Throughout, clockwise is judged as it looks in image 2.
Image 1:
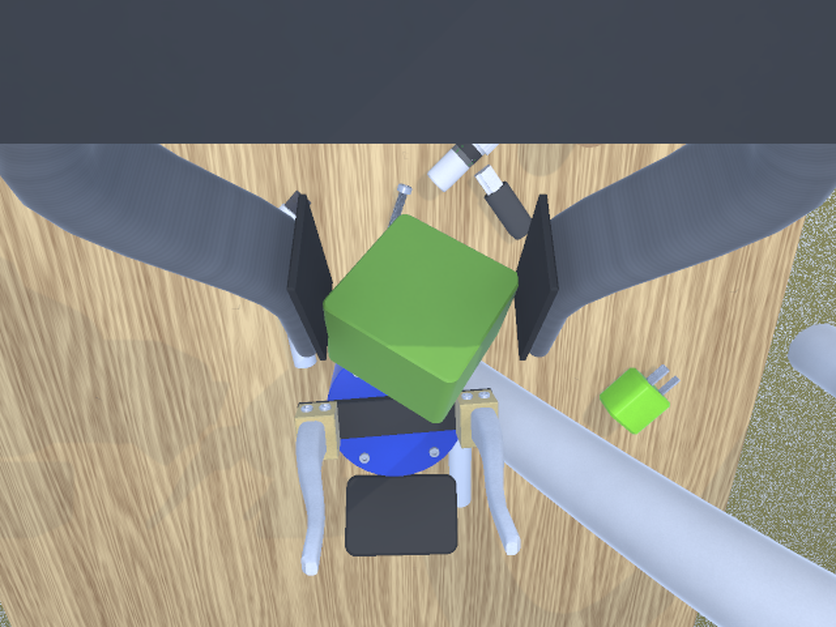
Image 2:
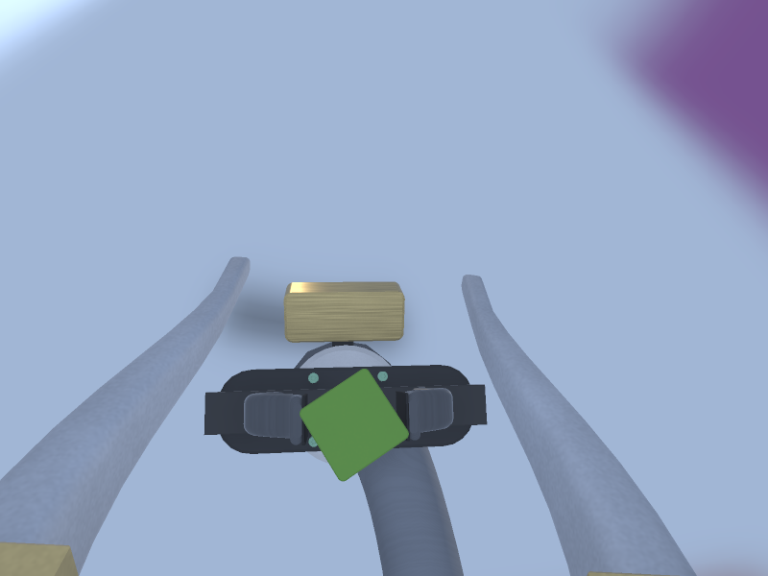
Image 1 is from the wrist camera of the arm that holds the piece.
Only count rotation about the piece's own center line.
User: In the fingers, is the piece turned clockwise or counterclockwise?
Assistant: counterclockwise

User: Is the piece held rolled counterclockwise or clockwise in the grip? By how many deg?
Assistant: counterclockwise, 31°
